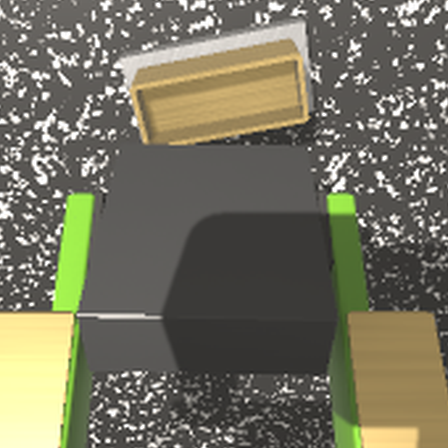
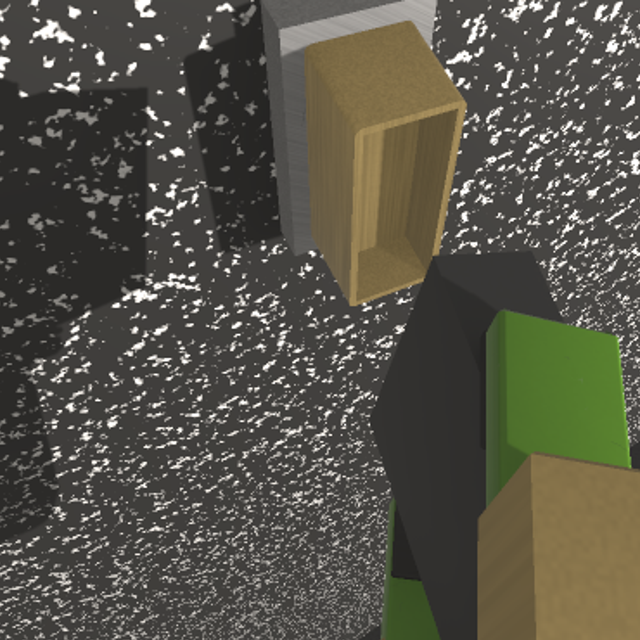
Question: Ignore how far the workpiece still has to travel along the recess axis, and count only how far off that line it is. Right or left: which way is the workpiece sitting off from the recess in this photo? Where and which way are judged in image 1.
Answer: left
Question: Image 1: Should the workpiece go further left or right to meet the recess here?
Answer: right
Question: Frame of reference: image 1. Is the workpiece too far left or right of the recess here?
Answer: left
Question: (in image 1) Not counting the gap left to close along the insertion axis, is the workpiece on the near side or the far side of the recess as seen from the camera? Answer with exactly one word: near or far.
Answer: far
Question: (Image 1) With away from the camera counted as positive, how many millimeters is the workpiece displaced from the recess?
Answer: 7.7 mm
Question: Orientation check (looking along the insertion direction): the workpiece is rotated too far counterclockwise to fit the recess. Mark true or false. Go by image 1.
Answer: False
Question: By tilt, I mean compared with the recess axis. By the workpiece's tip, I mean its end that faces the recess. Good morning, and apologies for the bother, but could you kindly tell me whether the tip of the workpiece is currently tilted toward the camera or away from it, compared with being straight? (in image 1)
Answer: Toward
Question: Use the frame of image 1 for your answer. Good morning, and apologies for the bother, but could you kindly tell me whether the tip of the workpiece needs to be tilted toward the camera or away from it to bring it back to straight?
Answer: Away
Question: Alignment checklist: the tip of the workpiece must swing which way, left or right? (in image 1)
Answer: left
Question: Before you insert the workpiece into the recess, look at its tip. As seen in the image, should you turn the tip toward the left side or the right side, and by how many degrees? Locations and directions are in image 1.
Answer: The left side, 2 degrees
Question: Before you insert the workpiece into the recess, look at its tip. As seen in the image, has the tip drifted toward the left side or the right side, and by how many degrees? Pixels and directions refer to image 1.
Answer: The right side, 2 degrees
